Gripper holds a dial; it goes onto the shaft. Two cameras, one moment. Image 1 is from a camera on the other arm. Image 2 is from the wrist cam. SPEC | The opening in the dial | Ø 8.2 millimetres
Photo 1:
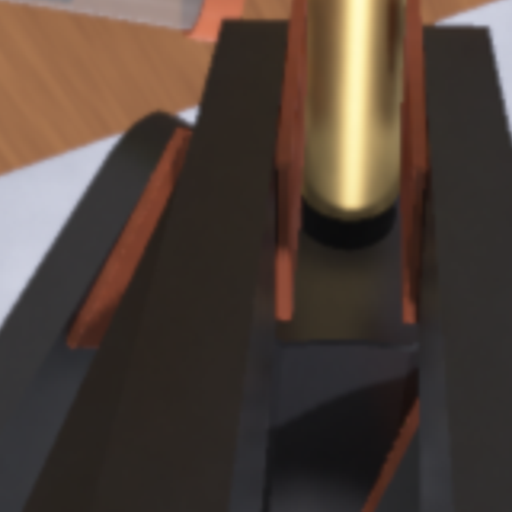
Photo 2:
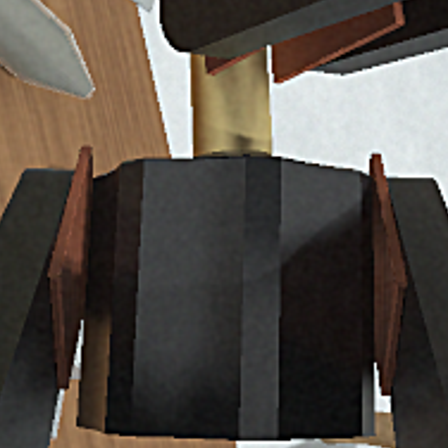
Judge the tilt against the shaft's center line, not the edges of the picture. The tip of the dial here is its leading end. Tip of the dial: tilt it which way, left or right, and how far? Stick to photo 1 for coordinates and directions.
3.1° to the left
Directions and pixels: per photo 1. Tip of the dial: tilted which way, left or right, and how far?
3.1° to the right
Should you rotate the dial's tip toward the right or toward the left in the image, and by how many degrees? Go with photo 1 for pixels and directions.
Toward the left, 3.1°
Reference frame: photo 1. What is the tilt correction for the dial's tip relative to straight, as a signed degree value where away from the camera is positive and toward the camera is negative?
+2.5°
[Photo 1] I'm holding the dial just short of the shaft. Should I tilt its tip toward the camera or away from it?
Away from the camera.
